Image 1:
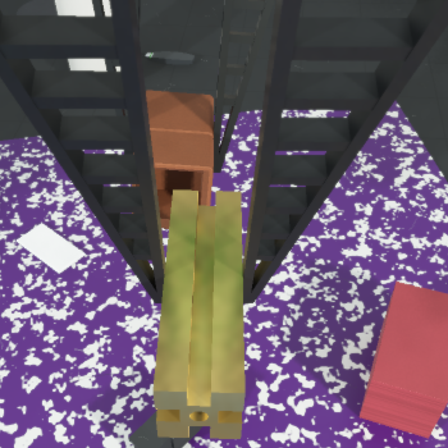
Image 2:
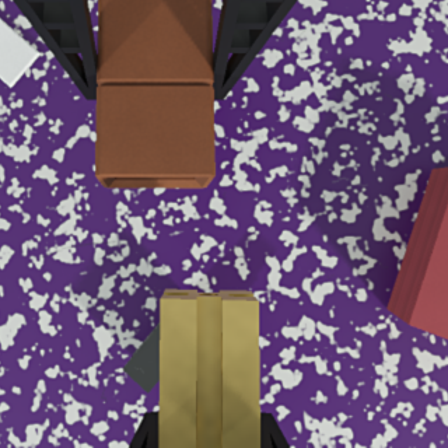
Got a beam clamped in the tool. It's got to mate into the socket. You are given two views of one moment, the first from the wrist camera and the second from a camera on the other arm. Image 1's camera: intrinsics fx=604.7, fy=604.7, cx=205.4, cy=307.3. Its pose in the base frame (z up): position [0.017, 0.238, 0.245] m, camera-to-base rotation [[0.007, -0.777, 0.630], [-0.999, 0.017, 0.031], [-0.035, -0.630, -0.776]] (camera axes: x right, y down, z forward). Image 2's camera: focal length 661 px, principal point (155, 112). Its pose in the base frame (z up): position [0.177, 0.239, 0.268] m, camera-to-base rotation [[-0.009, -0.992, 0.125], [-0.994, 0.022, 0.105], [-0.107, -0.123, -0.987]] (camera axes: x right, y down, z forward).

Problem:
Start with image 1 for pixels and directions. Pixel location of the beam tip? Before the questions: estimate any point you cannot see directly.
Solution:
(206, 217)
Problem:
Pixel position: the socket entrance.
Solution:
(171, 198)
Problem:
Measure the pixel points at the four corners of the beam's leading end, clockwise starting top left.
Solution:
(172, 190), (241, 191), (238, 242), (175, 240)
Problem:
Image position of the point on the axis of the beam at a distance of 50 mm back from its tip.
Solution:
(201, 346)
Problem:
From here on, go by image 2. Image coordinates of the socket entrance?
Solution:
(155, 182)
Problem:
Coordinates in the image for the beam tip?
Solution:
(208, 294)
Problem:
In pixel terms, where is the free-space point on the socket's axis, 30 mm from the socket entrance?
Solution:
(155, 309)
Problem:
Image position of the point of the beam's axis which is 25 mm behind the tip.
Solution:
(208, 415)
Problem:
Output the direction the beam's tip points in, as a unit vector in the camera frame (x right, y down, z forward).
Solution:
[0.01, -0.99, 0.16]
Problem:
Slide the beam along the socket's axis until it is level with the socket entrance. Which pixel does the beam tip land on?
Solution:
(206, 176)
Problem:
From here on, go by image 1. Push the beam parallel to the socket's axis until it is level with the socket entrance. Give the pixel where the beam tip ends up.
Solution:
(207, 169)
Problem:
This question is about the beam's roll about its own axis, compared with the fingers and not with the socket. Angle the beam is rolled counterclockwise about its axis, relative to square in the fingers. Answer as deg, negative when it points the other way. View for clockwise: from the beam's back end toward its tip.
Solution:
0
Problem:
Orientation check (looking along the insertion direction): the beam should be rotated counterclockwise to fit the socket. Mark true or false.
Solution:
False
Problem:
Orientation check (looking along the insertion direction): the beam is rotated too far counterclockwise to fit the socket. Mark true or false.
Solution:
True
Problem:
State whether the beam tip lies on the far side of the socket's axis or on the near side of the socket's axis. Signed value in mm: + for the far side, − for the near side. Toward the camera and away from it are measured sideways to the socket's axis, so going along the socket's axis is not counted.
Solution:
-12.8
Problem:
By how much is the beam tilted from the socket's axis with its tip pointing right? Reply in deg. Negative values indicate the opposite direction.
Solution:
+1
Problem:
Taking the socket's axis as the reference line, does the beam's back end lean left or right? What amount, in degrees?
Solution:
left, 1 degree
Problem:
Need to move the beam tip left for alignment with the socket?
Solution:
yes
